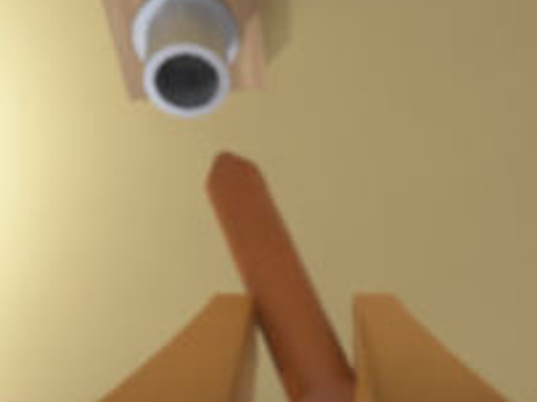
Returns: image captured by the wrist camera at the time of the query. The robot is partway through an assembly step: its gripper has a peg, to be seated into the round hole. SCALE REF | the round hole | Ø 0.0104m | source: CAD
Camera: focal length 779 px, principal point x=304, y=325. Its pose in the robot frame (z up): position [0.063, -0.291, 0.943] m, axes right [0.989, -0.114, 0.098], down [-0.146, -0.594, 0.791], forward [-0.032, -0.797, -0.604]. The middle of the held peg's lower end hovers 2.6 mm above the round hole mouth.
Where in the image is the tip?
x=224, y=160

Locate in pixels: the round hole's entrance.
x=187, y=82

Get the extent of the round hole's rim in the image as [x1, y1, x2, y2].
[153, 53, 220, 109]

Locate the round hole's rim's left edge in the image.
x=153, y=82

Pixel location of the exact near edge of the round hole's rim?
x=185, y=53

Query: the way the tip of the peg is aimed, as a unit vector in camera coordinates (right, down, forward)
[-0.33, -0.76, 0.57]

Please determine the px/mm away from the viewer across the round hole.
5.4

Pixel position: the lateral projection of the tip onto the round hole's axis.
x=187, y=92

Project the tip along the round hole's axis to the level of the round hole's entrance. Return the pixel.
x=223, y=150

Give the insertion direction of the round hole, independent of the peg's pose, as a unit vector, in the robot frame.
[0.00, 0.00, -1.00]

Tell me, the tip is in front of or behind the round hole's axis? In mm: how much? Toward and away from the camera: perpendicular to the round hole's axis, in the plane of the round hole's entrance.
13.7 mm behind

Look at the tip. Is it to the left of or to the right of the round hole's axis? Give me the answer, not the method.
right

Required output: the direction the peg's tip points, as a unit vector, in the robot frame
[-0.23, 0.03, -0.97]

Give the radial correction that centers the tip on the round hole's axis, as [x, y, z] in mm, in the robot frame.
[-3.0, 14.5, 0.0]

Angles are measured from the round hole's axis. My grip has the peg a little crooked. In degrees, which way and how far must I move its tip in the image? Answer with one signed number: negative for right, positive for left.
-14°

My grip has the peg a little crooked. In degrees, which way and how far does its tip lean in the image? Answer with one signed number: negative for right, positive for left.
14°

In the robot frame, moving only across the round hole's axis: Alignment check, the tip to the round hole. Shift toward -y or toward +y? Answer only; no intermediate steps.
+y
